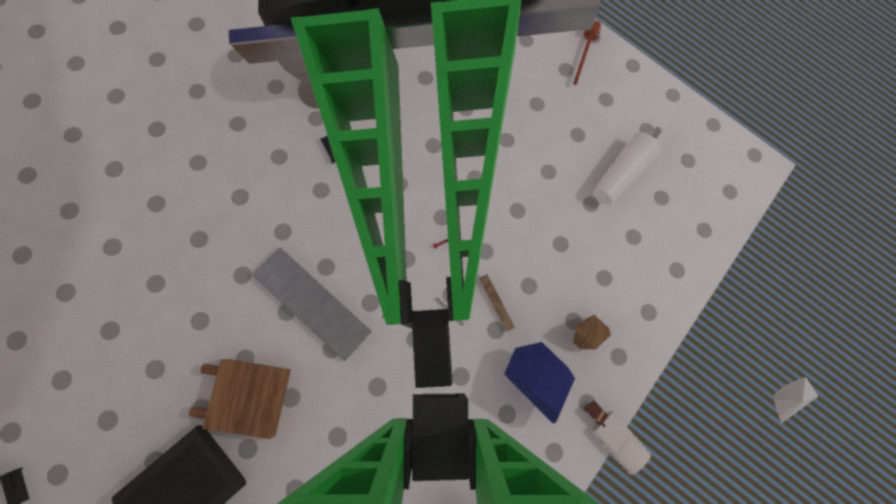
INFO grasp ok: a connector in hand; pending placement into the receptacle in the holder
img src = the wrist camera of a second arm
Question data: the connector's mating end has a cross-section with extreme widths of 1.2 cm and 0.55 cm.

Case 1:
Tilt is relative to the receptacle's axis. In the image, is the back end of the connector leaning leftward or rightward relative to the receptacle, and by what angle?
Leftward, 3.6°
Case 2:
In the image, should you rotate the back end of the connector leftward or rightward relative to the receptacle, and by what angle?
Rightward, 3.6°
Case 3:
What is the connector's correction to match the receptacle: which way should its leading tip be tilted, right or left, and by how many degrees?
Left, 3.6 degrees
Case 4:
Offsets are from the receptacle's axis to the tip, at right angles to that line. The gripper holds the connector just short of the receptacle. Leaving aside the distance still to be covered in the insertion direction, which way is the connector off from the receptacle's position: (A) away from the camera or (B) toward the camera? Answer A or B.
A
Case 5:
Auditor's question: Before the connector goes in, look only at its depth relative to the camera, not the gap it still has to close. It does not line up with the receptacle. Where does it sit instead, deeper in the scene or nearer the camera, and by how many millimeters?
Deeper in the scene, 4.5 mm
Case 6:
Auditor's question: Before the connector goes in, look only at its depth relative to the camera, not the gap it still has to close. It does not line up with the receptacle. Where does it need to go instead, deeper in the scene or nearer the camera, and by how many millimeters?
Nearer the camera, 4.5 mm
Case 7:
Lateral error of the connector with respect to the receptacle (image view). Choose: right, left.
Left
